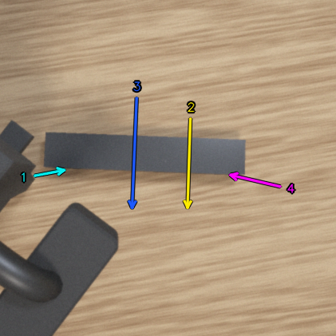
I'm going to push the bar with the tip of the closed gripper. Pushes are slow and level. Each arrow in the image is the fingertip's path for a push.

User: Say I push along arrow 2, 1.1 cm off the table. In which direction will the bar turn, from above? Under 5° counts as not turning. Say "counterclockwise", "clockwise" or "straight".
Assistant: clockwise
